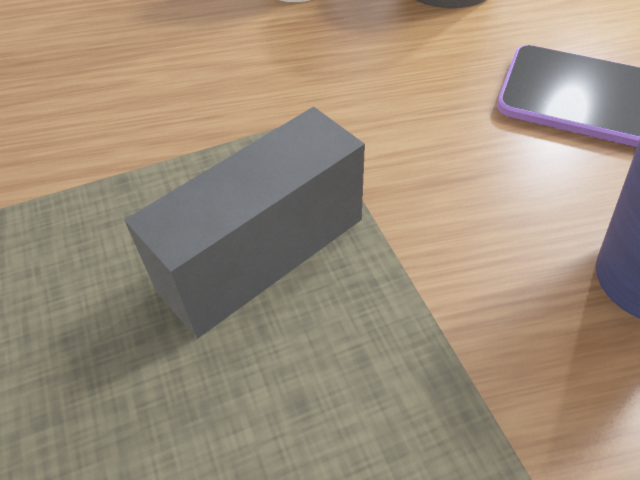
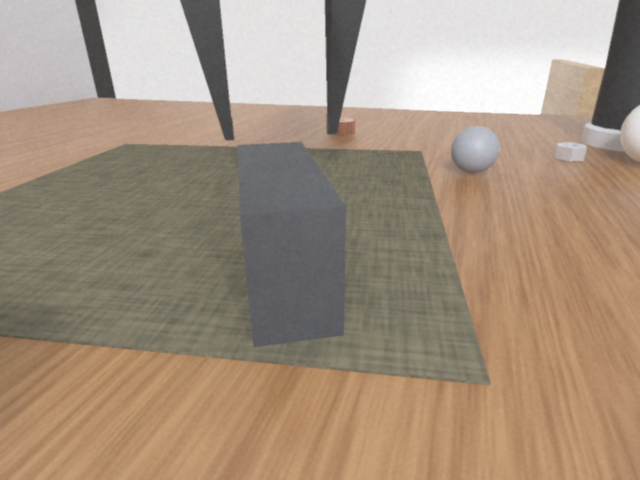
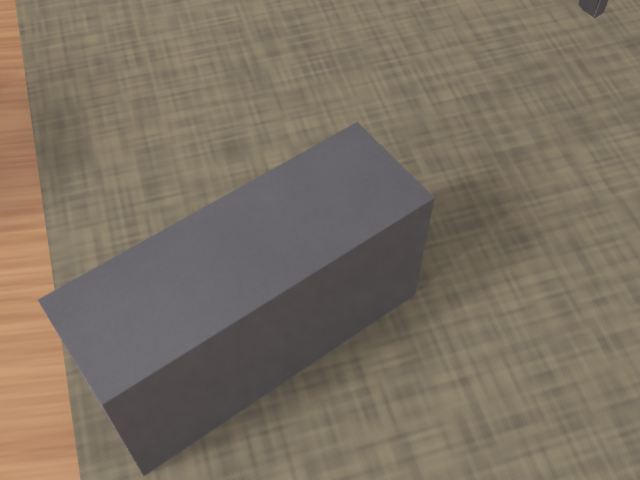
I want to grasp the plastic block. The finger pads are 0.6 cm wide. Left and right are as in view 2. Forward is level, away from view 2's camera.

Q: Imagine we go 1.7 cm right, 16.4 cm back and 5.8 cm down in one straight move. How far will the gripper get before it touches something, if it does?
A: About 10.8 cm
